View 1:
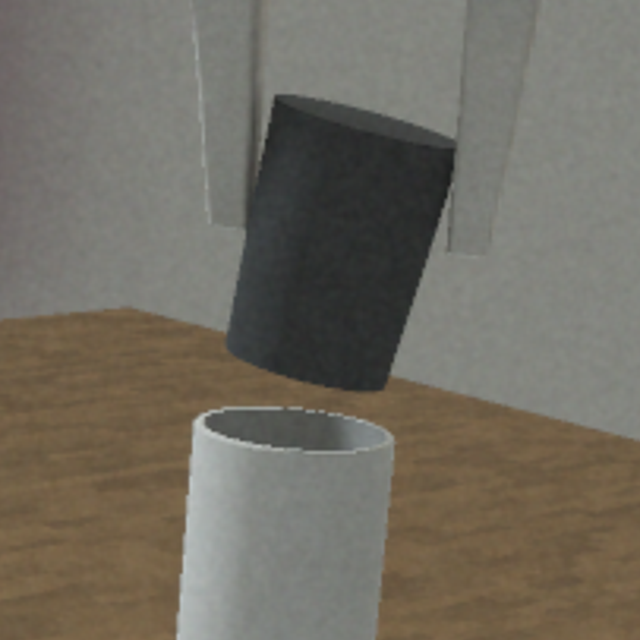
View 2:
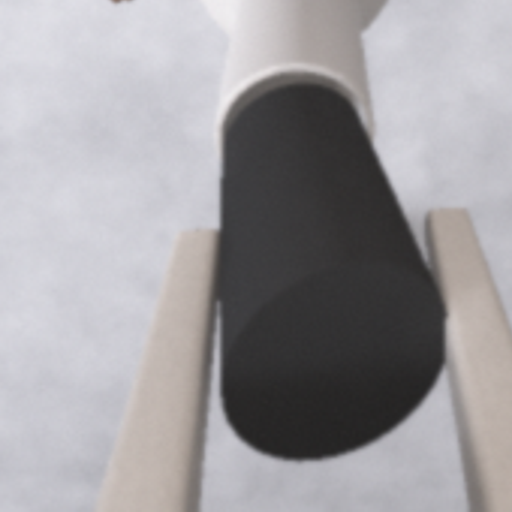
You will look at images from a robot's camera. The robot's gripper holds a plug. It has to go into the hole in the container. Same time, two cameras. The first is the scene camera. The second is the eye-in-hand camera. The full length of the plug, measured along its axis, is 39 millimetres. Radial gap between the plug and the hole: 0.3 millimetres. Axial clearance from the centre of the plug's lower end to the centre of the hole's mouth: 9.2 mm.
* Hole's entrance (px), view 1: [294, 428]
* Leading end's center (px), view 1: [305, 365]
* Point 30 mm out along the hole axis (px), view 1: [312, 238]
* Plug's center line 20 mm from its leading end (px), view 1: [337, 243]
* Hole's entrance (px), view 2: [295, 135]
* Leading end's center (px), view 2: [293, 147]
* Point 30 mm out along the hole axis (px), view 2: [293, 275]
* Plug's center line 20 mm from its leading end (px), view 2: [313, 237]
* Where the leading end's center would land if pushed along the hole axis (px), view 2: [294, 112]
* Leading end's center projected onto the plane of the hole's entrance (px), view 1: [300, 422]
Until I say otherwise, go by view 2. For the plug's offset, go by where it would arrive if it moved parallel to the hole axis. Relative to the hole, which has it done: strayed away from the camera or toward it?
toward
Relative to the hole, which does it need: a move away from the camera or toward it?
away
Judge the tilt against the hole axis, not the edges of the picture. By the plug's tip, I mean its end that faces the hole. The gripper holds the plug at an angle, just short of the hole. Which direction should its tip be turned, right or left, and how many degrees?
Right, 9.1 degrees
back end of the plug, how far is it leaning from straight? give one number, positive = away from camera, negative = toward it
-1.5°
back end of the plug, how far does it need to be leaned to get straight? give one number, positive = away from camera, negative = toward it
+1.5°
